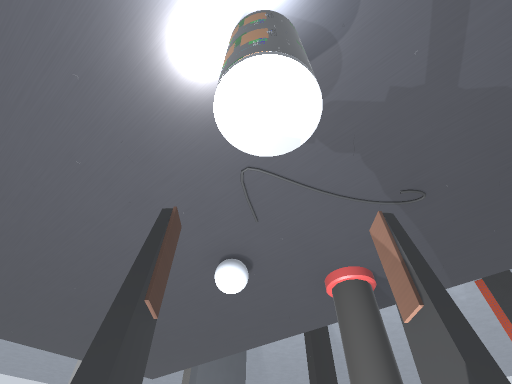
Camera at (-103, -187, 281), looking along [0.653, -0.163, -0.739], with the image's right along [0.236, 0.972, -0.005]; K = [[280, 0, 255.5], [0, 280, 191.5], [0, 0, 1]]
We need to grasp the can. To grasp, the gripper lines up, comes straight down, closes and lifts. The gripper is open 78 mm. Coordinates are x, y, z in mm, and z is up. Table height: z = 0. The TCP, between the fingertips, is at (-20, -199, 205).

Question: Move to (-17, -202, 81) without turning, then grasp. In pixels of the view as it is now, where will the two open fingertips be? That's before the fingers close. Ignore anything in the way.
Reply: (212, 96) and (318, 99)

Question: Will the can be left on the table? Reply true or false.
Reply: false
